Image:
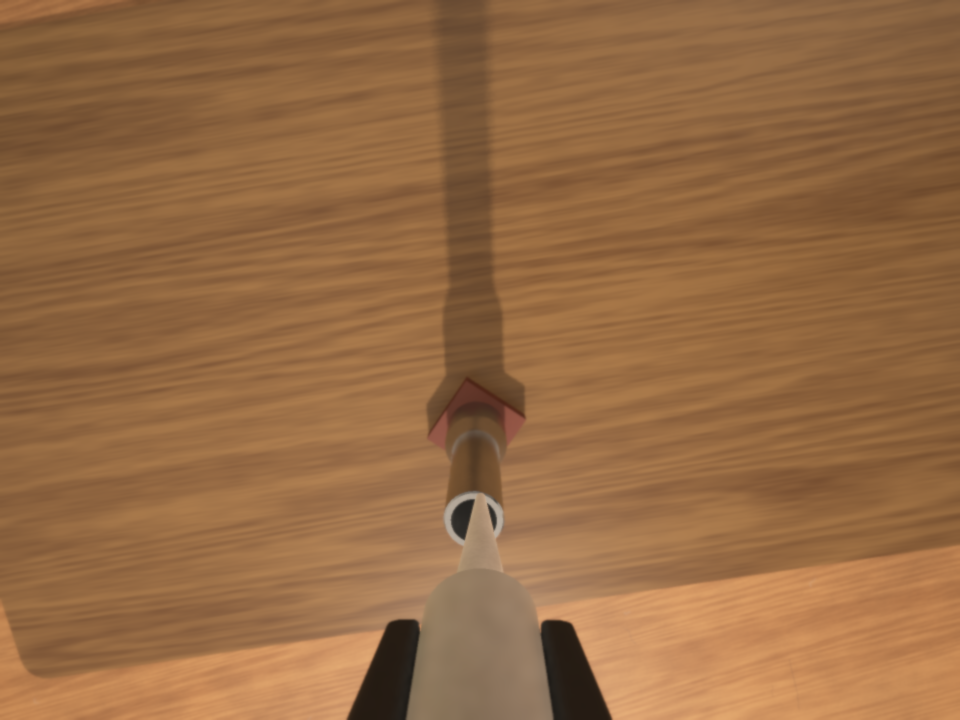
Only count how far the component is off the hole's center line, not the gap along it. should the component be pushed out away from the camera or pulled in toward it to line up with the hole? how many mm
pushed out away from the camera, 7 mm
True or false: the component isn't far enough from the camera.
True
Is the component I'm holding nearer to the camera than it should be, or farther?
It's nearer than it should be.
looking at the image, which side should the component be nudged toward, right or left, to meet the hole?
left
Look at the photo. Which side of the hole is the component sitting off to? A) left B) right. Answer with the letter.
B
